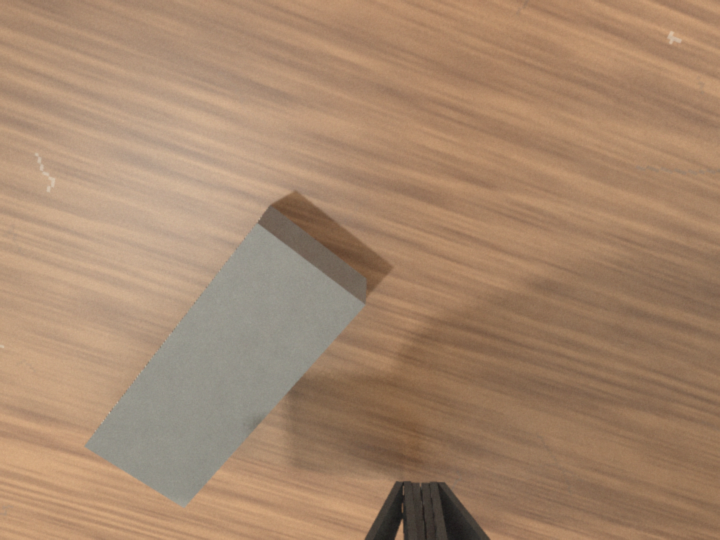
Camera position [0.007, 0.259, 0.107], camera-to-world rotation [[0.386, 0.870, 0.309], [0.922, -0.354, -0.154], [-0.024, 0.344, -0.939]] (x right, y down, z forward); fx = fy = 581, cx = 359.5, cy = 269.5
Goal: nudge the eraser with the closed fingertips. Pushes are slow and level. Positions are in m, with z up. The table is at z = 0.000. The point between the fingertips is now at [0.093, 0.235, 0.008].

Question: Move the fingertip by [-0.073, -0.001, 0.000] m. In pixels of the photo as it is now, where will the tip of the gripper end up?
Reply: [265, 193]

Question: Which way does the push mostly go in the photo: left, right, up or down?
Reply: up

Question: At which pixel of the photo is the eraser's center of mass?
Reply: [225, 362]

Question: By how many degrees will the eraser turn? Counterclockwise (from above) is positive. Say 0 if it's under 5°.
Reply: 39
